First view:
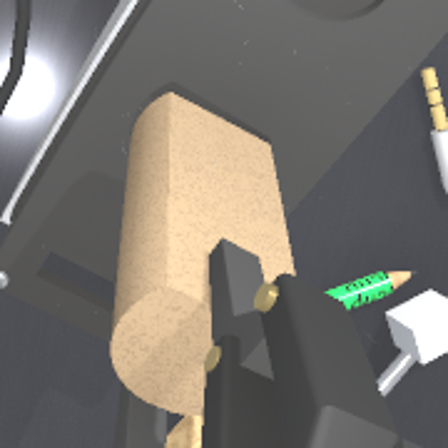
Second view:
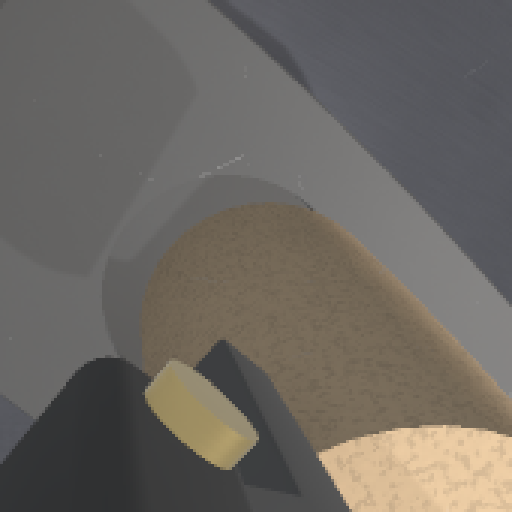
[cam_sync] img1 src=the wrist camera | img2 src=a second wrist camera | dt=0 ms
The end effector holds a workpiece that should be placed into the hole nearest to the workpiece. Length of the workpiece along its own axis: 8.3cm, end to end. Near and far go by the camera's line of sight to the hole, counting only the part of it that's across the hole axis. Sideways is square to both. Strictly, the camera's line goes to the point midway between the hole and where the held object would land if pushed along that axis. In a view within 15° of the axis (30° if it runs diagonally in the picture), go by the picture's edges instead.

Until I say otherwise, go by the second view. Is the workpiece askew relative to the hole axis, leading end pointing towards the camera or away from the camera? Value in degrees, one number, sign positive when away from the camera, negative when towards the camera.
-2

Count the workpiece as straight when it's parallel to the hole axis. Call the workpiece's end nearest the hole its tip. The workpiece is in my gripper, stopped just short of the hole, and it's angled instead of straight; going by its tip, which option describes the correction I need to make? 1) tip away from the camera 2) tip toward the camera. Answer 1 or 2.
1

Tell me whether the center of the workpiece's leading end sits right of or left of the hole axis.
Right

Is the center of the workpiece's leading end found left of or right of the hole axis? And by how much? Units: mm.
Right, 3.1 mm

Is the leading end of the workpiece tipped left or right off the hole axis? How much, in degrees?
Right, 3°

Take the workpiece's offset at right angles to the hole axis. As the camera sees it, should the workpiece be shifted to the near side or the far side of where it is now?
the near side

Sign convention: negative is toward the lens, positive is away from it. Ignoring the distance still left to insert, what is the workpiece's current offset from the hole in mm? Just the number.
3.6
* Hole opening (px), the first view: (199, 141)
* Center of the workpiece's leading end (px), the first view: (200, 148)
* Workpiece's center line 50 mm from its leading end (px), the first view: (205, 254)
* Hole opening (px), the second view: (226, 297)
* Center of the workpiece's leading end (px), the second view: (265, 324)
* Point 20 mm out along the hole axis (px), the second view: (244, 327)
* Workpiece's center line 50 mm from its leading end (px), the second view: (329, 463)
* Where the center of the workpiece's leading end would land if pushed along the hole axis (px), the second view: (252, 304)
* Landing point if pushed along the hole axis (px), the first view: (201, 127)

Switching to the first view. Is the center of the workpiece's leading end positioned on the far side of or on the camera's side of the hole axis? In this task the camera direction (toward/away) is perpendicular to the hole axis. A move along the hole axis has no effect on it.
Camera's side

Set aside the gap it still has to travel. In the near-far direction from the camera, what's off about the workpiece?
It's too near the camera.
